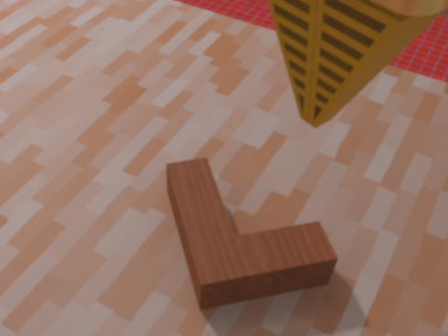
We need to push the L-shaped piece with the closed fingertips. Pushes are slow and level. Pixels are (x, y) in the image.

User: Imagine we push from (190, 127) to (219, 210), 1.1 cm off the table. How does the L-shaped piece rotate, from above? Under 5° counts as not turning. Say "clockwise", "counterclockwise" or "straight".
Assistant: straight
